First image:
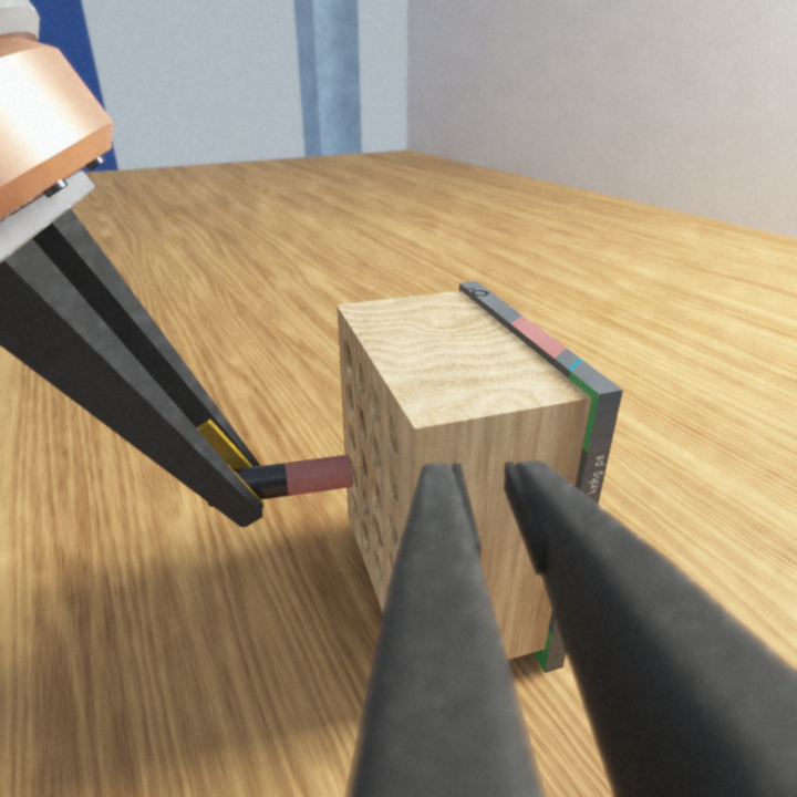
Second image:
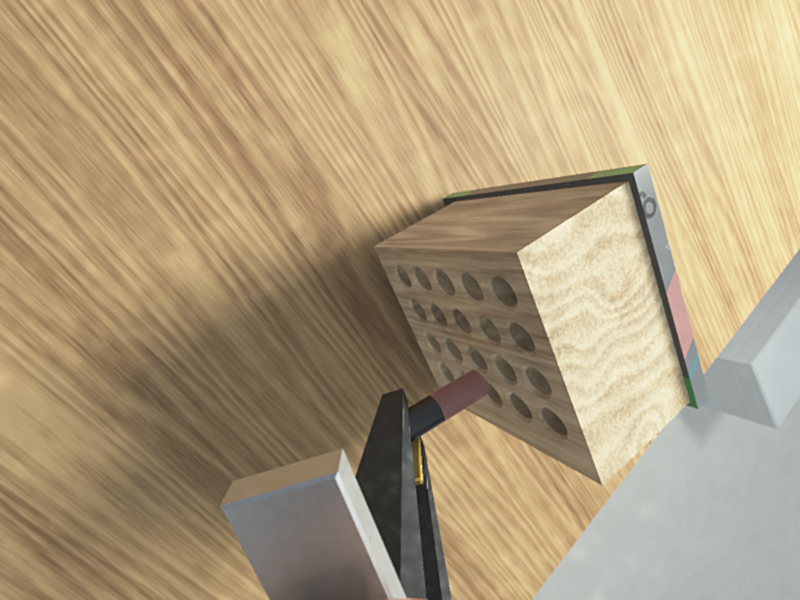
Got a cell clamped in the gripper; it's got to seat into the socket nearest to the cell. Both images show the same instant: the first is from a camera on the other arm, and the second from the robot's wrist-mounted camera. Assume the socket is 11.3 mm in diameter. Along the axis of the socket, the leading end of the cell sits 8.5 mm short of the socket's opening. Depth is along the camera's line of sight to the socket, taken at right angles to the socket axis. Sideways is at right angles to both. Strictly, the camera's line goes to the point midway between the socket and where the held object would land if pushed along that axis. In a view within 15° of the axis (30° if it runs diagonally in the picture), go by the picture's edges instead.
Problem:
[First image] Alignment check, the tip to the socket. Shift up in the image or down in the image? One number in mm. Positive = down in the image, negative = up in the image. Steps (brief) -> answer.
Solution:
Tip at (350,470), socket at (375,451)
Gap along the axis ≈ 8.5 mm
Pushed straight in, it lands at (376,465)
Its miss has a component of 14.1 px down in the image
Scale that way ≈ 3.14 px/mm
Offset = 14.1 / 3.14 = 4.5 mm
Final answer: -4.5
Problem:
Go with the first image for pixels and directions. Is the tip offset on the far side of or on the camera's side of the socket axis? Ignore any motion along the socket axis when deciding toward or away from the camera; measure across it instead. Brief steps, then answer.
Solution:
The first image: tip at (350,470), socket at (375,451)
The second image: tip at (479,382), socket at (503,369)
Let g be the gap along the axis, d the offset away from the first image's camera, and s the offset downward in the first image
s ≈ 4.5 mm
In the first image it looks 8.7 mm out along the axis: 0.98 g + 0.21 d = 8.7
In the second image it looks -1.7 mm across the axis (down is positive): -1.0 d + 0.05 s = -1.7
Solving: g = 8.5 mm, d = 1.9 mm
Final answer: Far side
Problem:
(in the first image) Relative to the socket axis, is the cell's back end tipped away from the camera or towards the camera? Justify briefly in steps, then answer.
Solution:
If it were straight, the cell would be seen about 80° from end-on
It's seen about 85° from end-on
Its back end leans 85 - 80 = 5° away from the camera, so its tip points towards the camera
Final answer: Away
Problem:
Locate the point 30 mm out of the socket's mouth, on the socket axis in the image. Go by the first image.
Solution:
(280,468)
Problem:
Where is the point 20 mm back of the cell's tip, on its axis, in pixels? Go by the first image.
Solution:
(287,479)
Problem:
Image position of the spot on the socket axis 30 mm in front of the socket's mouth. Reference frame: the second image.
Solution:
(440,417)
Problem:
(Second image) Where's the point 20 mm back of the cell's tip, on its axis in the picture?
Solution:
(435,408)
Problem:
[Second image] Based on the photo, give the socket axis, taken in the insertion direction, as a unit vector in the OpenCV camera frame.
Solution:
[0.80, -0.48, 0.36]
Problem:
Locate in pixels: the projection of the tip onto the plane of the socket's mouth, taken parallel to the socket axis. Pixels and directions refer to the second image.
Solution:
(496,369)
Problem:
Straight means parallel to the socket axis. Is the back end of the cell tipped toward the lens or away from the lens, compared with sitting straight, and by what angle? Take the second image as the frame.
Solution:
Toward the lens, 3°
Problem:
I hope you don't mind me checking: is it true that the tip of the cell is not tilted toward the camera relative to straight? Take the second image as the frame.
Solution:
Yes
